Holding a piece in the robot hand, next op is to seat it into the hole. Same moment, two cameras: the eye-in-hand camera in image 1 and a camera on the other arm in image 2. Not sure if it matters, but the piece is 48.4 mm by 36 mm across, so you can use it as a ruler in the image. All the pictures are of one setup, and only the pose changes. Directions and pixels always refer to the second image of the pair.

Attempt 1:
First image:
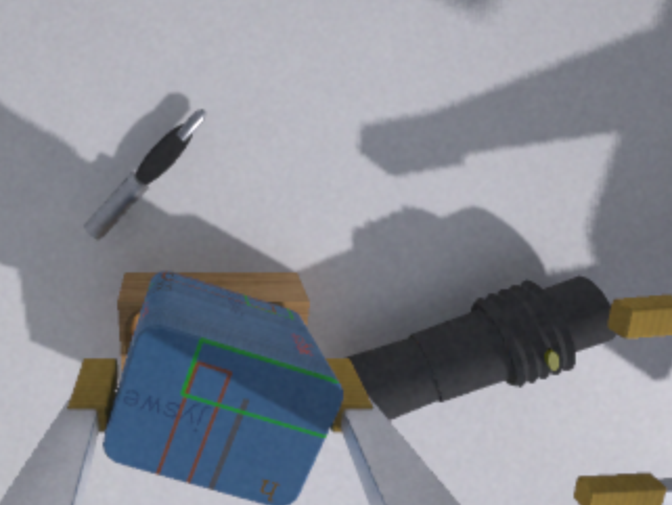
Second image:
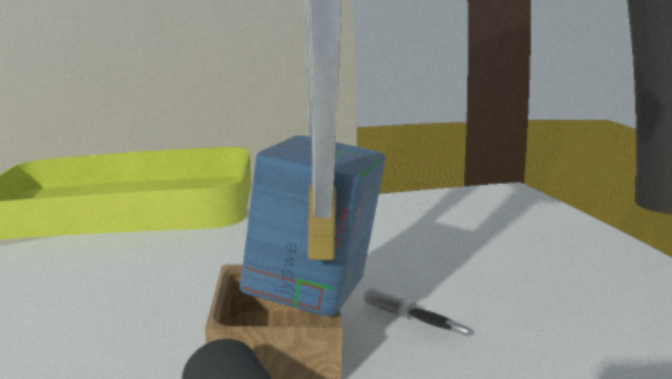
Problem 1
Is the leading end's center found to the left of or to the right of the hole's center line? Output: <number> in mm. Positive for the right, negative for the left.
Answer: 10.8
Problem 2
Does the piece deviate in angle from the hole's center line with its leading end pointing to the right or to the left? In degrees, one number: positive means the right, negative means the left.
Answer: -10
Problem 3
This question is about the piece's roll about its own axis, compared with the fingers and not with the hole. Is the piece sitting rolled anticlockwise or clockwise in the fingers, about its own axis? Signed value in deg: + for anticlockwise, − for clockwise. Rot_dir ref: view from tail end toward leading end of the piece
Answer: -18
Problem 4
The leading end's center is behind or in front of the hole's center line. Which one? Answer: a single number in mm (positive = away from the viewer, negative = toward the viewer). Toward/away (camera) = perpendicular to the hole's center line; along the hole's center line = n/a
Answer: -0.1
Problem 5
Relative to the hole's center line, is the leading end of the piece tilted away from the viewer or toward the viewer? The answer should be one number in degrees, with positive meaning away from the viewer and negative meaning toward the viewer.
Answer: 0
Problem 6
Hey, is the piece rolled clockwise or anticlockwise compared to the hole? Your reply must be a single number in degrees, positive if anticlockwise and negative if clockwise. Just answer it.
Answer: -18
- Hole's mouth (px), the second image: [275, 292]

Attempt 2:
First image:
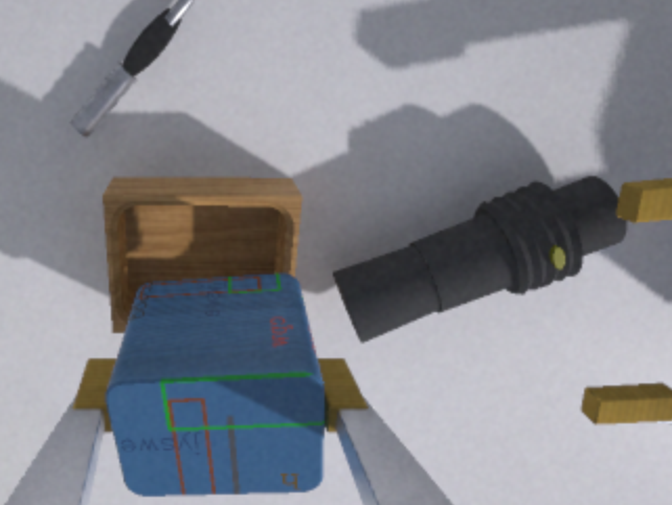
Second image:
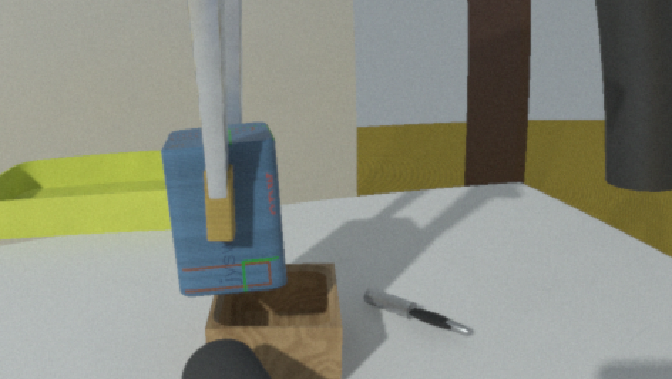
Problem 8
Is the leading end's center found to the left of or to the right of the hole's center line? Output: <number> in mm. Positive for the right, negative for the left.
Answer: -15.4
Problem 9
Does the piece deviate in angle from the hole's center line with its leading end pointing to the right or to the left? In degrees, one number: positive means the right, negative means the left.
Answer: 2
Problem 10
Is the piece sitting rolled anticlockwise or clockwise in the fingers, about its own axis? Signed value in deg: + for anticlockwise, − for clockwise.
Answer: 6
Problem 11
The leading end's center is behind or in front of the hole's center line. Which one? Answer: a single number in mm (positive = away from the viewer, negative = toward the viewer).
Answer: -5.0
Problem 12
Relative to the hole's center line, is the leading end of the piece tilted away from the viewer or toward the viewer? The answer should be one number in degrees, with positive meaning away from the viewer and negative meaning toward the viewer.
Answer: -3
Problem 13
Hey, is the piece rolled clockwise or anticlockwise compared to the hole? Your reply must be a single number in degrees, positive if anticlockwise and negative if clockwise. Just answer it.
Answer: 6
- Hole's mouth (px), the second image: [275, 292]

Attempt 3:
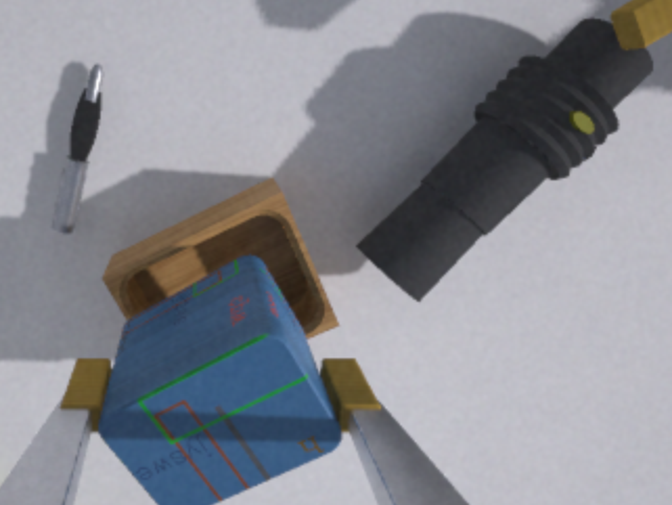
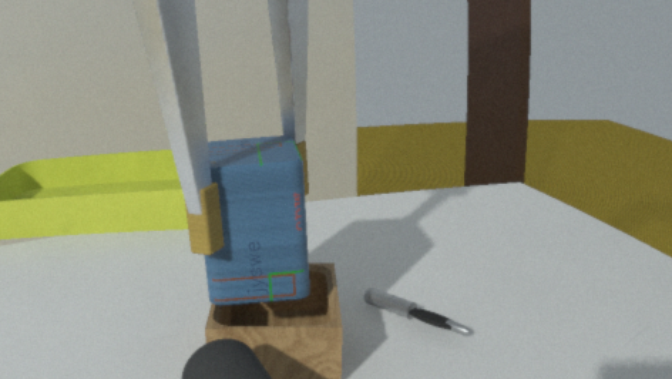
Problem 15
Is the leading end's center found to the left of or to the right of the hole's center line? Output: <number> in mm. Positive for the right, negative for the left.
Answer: -6.5
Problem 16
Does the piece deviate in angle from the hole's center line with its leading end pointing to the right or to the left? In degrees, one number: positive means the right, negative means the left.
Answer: 2
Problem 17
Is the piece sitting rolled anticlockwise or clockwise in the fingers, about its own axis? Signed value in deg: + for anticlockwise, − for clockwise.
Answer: 31
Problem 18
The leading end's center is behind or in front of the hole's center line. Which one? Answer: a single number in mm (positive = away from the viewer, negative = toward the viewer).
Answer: 6.8
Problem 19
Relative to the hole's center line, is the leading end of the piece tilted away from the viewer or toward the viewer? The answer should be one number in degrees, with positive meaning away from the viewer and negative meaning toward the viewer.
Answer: -1
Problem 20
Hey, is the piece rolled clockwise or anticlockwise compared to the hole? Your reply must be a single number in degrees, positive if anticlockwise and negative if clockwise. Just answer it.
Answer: 5
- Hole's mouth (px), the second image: [275, 292]
